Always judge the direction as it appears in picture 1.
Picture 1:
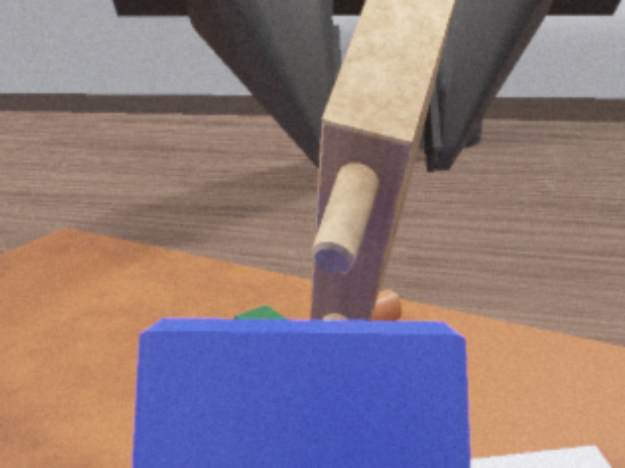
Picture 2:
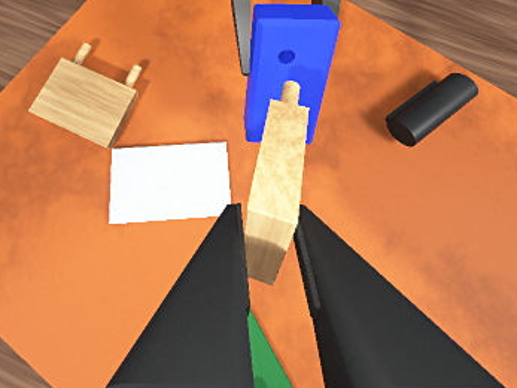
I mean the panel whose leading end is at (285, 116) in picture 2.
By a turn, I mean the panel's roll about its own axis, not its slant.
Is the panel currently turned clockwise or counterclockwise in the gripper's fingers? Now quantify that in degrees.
1.8° clockwise
